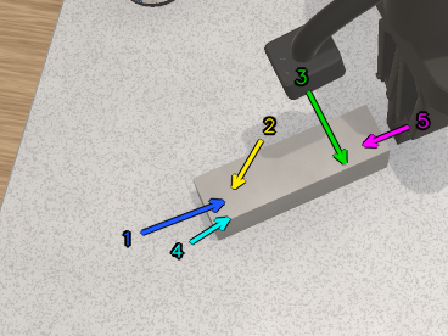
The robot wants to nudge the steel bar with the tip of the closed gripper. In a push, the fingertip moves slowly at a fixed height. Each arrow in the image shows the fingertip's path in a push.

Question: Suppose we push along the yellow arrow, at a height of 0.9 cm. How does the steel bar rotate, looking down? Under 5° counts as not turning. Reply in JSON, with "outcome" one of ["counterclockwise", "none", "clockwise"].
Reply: {"outcome": "counterclockwise"}
